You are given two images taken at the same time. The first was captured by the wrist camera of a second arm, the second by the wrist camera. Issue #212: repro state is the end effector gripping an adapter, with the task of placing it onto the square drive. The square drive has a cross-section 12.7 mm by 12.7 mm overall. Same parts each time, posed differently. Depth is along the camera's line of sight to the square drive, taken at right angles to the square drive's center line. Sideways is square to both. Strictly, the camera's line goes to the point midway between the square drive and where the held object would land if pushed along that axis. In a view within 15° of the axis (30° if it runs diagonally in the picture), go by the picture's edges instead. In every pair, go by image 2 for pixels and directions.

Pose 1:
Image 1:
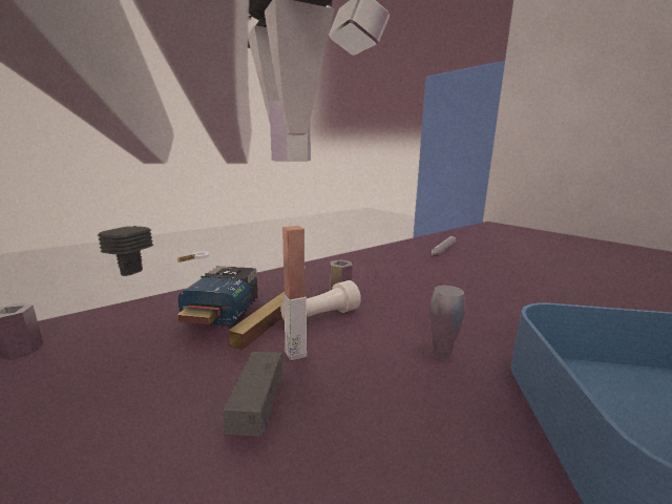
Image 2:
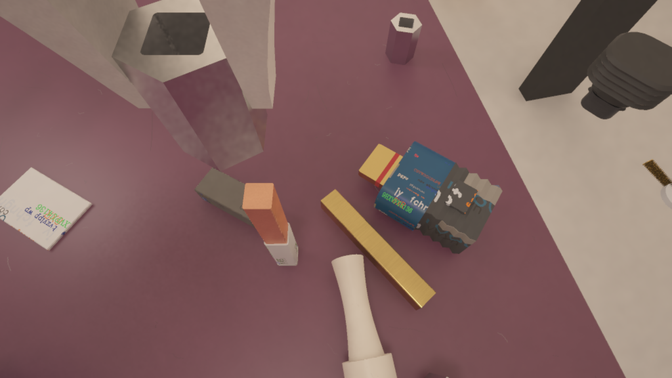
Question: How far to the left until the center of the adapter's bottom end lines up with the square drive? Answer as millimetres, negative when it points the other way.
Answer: 0
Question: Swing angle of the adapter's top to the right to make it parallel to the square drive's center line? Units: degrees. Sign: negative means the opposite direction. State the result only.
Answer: 0.0
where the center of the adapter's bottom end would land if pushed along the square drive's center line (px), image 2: (258, 195)

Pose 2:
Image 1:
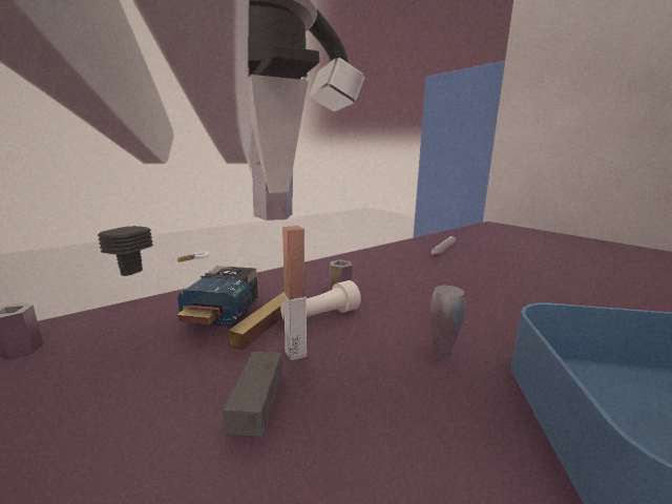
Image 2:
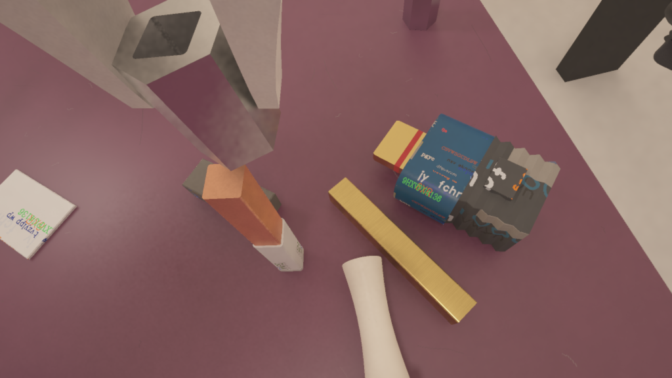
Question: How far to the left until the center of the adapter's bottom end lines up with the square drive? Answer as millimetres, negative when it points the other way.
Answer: 13
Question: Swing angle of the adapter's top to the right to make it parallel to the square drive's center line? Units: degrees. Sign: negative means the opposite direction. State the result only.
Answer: 4.4
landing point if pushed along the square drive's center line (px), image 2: (250, 147)

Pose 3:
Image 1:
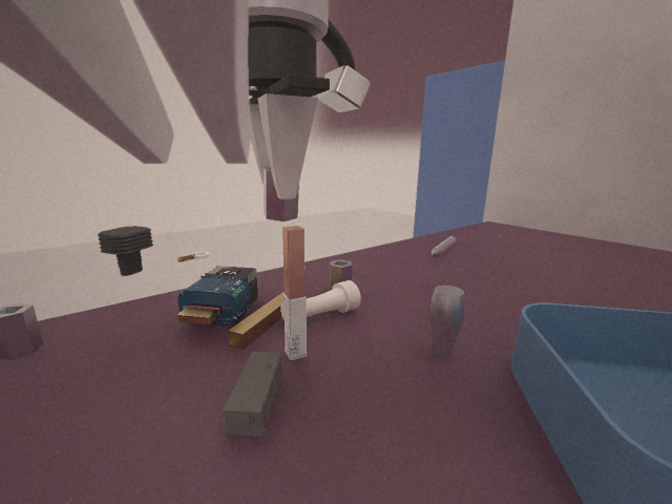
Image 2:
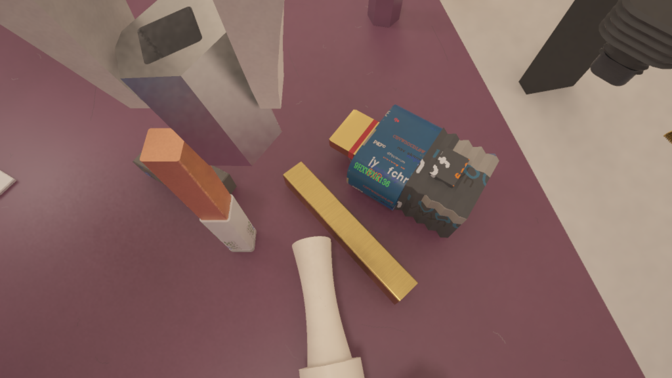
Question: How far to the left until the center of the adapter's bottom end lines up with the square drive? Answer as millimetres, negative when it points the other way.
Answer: 22
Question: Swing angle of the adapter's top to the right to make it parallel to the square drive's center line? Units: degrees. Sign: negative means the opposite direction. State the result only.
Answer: 7.9
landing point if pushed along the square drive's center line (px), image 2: (243, 141)
